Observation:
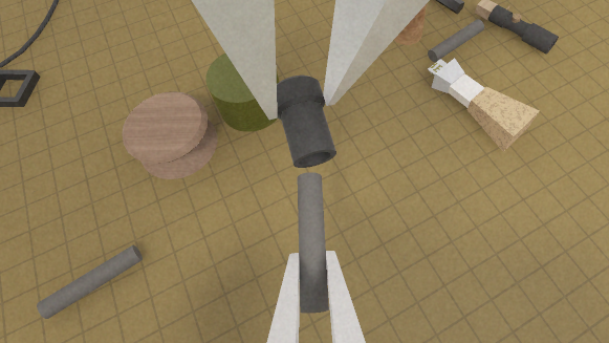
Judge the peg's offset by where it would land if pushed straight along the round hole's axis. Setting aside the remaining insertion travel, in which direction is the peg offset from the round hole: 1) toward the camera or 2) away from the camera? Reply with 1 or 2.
2

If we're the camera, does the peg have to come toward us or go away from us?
toward us

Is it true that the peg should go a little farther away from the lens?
No

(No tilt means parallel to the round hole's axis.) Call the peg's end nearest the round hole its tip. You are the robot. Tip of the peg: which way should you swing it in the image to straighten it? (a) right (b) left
b

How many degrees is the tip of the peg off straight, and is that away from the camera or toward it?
9°, away from the camera

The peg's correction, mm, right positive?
3.3 mm
